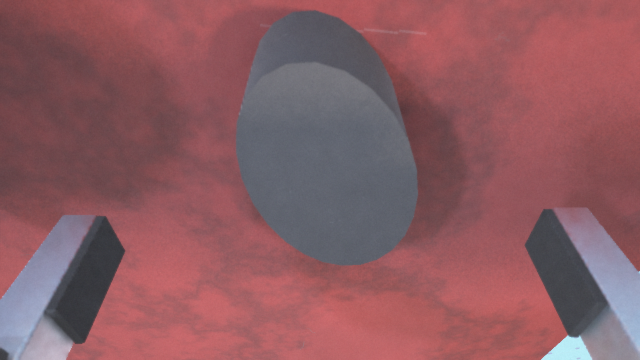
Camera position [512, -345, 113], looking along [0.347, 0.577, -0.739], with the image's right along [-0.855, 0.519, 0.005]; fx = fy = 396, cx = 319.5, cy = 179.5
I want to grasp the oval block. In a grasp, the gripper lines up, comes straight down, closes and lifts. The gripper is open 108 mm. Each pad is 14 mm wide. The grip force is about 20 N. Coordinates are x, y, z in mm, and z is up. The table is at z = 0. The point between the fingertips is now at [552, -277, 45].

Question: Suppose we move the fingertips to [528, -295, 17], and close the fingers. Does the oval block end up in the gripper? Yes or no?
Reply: Yes
